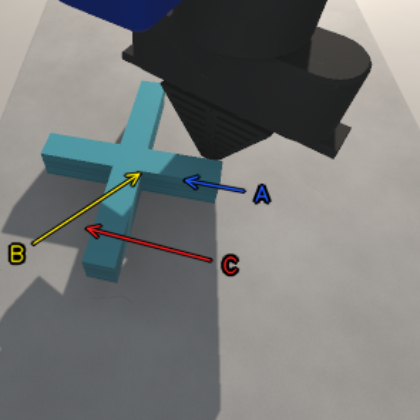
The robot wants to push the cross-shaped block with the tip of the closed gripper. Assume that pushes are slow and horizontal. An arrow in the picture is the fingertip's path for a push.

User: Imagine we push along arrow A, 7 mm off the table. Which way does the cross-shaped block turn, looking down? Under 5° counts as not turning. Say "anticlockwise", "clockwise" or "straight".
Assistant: straight
